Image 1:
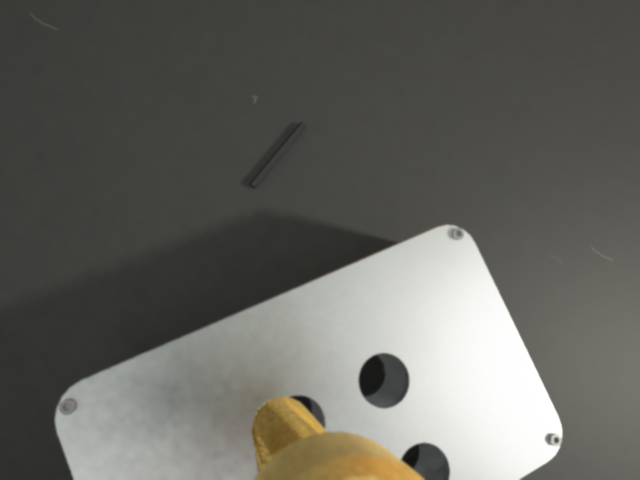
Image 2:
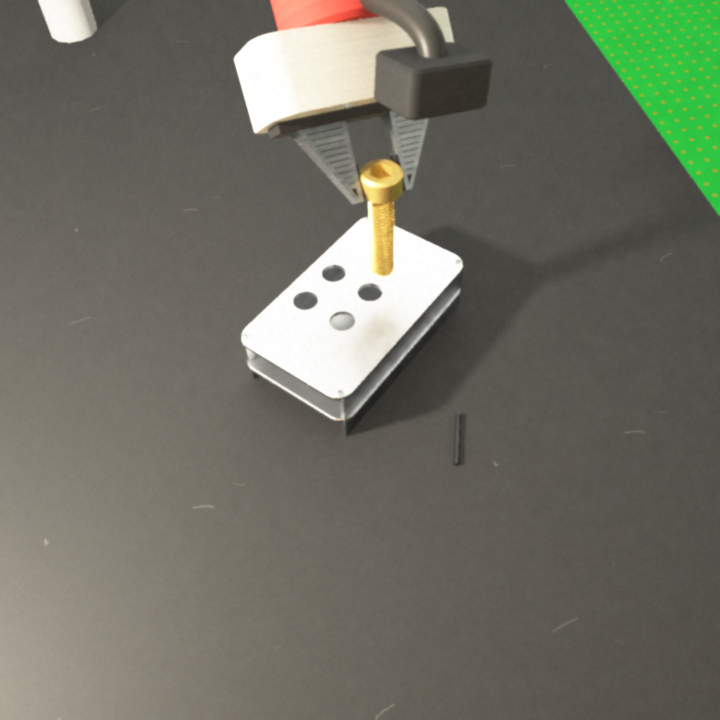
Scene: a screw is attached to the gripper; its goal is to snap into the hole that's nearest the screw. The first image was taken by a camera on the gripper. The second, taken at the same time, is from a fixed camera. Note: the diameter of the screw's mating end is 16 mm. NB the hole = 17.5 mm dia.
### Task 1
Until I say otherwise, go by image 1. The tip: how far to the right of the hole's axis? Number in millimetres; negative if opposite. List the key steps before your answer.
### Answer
Tip at [281, 426], hole at [297, 424]
Gap along the axis ≈ 21.6 mm
Pushed straight in, it lands at [274, 412]
Its miss has a component of 23.9 px to the left
Scale that way ≈ 3.2 px/mm
Offset = 23.9 / 3.2 = 7.5 mm
Answer: -7.5

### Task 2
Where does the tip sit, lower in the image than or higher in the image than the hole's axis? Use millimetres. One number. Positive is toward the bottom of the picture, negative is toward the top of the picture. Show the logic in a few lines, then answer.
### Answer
Tip at [281, 426], hole at [297, 424]
Gap along the axis ≈ 21.6 mm
Pushed straight in, it lands at [274, 412]
Its miss has a component of 13.1 px toward the top of the picture
Scale that way ≈ 3.39 px/mm
Offset = 13.1 / 3.39 = 3.9 mm
Answer: -3.9

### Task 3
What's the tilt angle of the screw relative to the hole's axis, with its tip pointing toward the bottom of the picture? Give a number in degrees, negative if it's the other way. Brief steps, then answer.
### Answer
Tip at [281, 426]
30 mm back along its center line: [295, 458]
If it were straight, that would be at [295, 458]
The difference has a component of 0.0 px toward the bottom of the picture
At about 5.32 px/mm, that's 0.0 / 5.32 = 0.0 mm
Its tail end leans asin(0.0 / 30) = 0° that way
Answer: 0
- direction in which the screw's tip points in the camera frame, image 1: [-0.18, 0.19, 0.97]
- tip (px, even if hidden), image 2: [382, 269]
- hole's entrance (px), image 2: [370, 292]
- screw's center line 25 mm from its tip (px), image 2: [381, 240]
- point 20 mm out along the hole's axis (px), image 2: [369, 271]
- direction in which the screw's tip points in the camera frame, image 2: [0.03, 0.60, 0.80]
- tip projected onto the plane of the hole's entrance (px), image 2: [382, 291]
